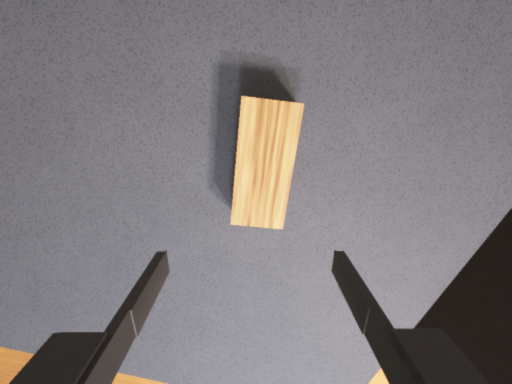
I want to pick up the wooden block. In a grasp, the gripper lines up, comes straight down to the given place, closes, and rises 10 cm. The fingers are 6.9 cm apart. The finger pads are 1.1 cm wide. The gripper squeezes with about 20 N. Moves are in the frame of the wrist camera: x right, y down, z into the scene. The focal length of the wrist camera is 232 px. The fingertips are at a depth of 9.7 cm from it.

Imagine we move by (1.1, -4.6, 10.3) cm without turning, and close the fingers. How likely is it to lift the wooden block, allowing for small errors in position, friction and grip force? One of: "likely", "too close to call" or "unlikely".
unlikely

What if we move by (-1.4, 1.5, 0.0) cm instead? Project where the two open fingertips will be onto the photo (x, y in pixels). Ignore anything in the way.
(133, 297) and (298, 295)

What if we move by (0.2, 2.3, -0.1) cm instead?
(172, 317) and (338, 315)

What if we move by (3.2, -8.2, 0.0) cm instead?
(245, 64) and (408, 66)

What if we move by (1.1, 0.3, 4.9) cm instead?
(215, 242) and (324, 242)
